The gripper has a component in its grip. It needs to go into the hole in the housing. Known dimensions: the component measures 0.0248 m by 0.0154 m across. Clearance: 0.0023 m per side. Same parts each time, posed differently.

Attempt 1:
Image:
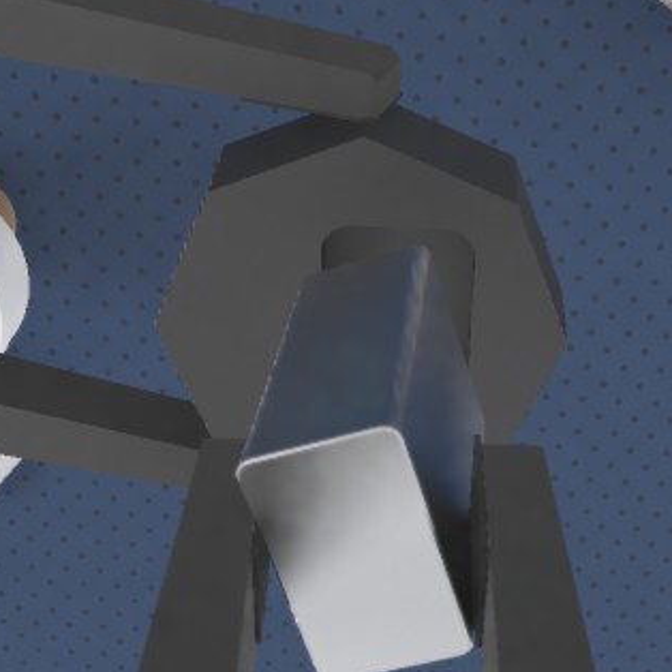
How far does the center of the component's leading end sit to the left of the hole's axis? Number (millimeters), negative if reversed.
-0.2

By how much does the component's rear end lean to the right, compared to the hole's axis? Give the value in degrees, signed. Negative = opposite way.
-3

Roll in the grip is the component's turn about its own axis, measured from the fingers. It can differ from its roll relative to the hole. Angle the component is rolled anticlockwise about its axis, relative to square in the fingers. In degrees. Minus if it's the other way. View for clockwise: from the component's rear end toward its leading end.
19

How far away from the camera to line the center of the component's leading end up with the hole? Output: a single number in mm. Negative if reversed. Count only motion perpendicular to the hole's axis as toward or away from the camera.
9.9

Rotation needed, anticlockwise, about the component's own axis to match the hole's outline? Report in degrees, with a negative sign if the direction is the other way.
-19
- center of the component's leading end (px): (395, 356)
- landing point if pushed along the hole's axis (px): (402, 262)

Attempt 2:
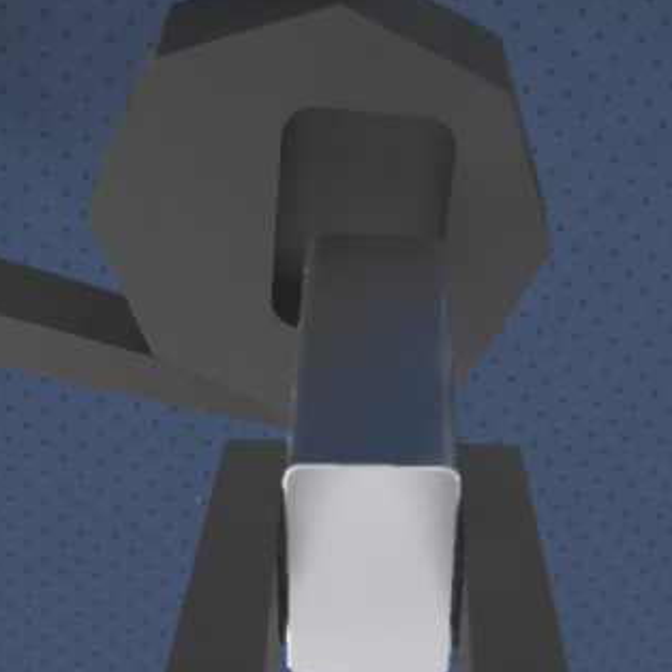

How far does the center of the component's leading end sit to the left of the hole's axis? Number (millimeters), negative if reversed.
-2.0

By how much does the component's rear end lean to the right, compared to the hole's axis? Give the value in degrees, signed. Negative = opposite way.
0

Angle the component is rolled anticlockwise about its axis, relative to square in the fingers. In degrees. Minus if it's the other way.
0

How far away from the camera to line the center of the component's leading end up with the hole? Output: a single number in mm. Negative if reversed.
-6.9

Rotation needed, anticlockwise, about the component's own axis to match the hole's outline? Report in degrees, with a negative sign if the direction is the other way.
-5
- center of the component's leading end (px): (374, 331)
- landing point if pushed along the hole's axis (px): (375, 278)

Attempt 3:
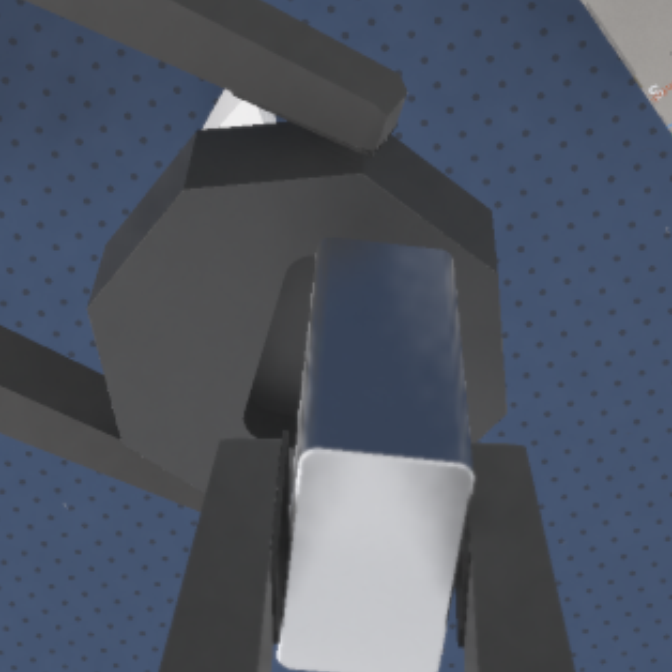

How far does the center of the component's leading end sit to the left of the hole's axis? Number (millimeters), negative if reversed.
-4.0

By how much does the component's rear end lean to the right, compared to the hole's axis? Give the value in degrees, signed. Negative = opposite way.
0

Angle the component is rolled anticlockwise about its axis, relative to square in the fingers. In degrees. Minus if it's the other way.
-6

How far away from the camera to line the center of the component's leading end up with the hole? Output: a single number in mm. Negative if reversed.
12.9

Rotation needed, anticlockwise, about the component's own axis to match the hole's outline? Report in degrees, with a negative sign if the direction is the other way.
-10
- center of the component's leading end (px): (373, 341)
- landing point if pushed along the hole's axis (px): (375, 279)

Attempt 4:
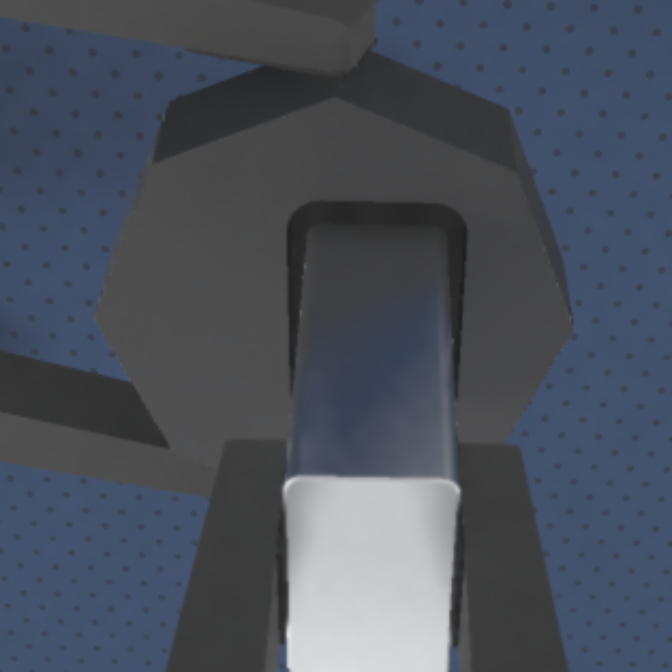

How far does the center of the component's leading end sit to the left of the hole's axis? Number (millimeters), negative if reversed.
0.0

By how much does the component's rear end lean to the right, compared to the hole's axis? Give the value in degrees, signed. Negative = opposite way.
0

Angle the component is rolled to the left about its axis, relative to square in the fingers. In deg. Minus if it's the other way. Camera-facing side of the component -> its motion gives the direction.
0

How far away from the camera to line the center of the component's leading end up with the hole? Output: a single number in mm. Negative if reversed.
0.0

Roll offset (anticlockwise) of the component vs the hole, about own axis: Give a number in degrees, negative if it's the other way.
0
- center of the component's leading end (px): (375, 320)
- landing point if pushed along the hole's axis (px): (375, 316)

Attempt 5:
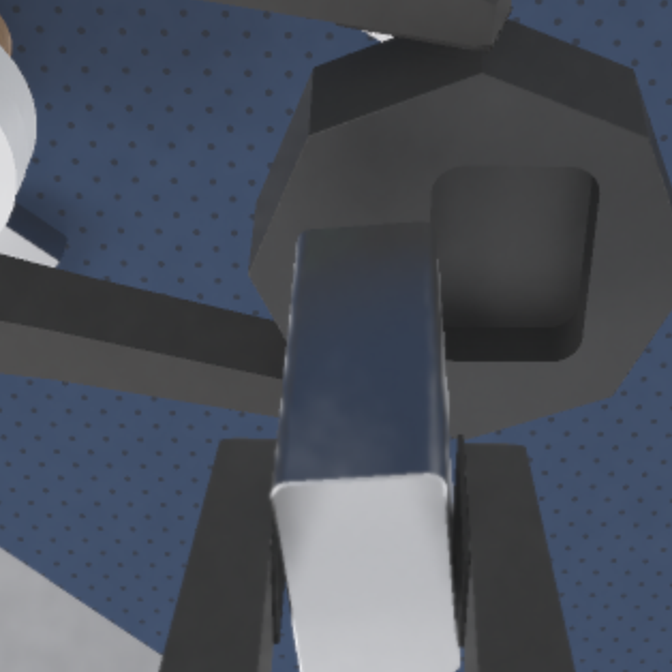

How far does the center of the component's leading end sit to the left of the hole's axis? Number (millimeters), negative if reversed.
16.2

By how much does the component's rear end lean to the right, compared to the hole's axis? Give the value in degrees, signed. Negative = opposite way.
0

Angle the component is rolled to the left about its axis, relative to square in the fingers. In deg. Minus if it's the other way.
6

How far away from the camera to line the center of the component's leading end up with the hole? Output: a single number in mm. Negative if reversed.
5.0

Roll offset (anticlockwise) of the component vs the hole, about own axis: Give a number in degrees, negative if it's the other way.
5
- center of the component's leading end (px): (375, 320)
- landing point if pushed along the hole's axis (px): (376, 241)
